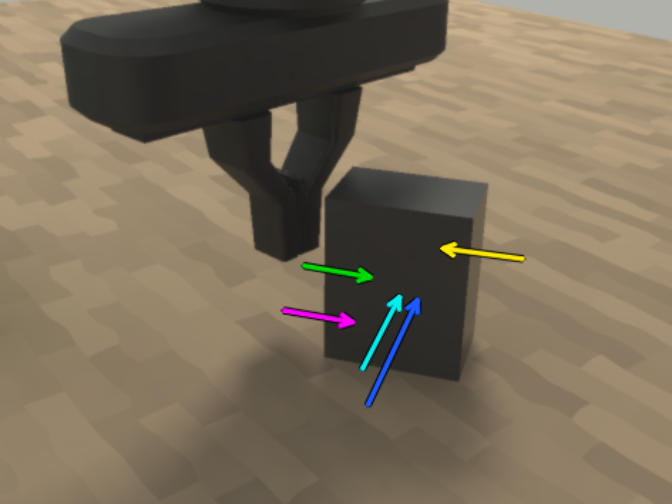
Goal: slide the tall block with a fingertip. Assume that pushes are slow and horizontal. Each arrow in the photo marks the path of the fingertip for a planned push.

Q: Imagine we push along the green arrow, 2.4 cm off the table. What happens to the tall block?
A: It slides, and turns clockwise by about 25° (seen from above).
